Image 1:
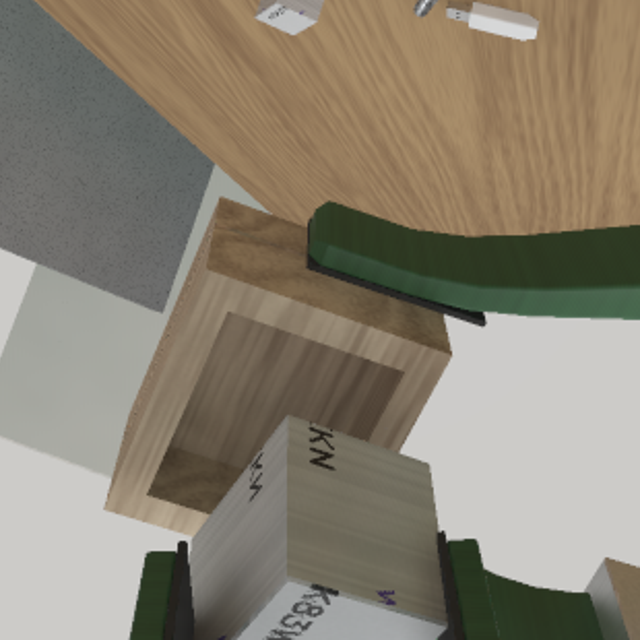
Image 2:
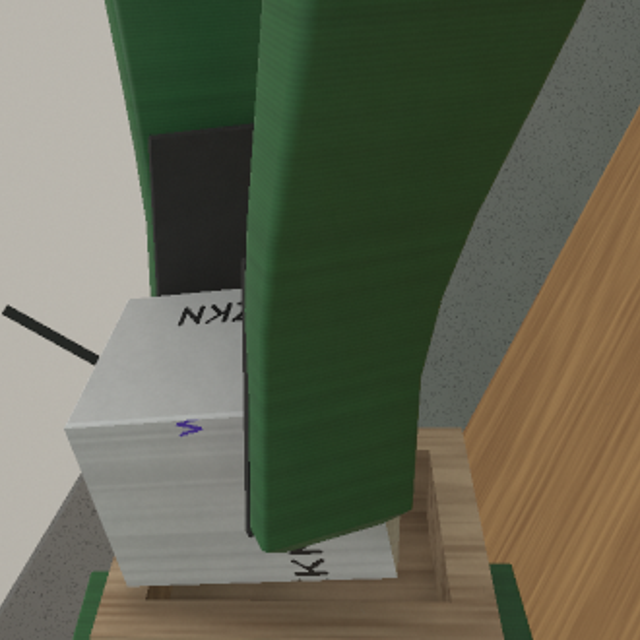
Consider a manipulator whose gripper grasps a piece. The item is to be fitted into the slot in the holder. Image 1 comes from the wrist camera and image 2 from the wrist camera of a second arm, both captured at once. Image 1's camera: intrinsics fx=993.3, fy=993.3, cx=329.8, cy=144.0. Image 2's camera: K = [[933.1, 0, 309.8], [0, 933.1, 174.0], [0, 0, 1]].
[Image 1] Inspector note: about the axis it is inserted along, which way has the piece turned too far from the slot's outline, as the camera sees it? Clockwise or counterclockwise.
clockwise
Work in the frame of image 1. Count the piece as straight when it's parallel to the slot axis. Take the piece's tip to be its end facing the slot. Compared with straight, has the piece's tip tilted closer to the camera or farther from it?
Closer to the camera.
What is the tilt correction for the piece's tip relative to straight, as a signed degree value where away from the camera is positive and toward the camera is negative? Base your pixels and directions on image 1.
+11°
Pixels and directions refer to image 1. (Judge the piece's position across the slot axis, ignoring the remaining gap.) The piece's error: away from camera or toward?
Away from the camera.
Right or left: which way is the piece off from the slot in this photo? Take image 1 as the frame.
It's off to the right.
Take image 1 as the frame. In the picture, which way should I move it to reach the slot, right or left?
left
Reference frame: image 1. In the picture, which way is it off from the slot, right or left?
right
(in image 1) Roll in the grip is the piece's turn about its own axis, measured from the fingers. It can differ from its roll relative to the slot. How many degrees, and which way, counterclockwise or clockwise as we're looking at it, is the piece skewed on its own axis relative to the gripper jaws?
30 degrees clockwise
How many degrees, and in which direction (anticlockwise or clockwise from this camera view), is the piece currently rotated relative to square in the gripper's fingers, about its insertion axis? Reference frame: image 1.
30°, clockwise
